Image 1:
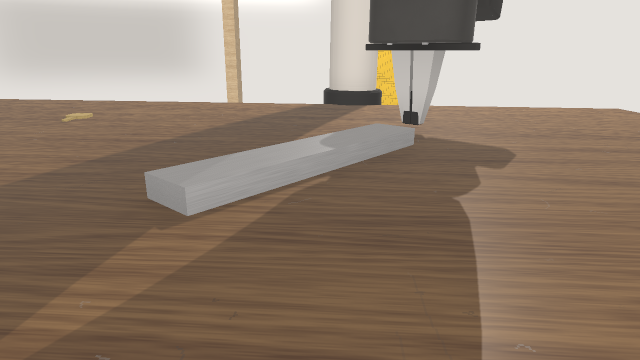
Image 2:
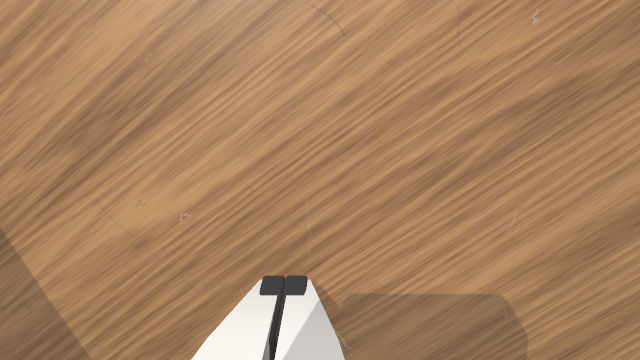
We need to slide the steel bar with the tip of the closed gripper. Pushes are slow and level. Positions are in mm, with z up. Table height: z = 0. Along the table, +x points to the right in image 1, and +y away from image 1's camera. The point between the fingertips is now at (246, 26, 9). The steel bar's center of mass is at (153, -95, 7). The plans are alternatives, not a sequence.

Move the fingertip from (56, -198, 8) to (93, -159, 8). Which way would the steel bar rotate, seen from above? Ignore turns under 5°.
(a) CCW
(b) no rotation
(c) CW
b

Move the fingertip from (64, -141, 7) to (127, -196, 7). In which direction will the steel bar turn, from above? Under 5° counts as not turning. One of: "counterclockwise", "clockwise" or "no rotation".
counterclockwise

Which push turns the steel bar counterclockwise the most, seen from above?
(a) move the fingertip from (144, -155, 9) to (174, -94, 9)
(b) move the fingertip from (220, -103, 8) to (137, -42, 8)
(b)

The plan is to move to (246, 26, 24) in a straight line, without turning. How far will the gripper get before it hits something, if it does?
All the way

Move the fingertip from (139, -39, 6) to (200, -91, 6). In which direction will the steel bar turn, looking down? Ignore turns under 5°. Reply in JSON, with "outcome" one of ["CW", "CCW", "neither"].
{"outcome": "CW"}

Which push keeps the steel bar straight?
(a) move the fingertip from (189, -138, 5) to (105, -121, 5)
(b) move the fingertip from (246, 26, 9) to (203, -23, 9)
(b)

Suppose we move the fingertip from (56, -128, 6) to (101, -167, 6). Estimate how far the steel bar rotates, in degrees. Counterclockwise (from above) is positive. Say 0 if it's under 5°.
15

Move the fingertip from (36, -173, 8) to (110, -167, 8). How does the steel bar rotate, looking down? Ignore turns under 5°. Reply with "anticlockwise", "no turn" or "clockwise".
anticlockwise
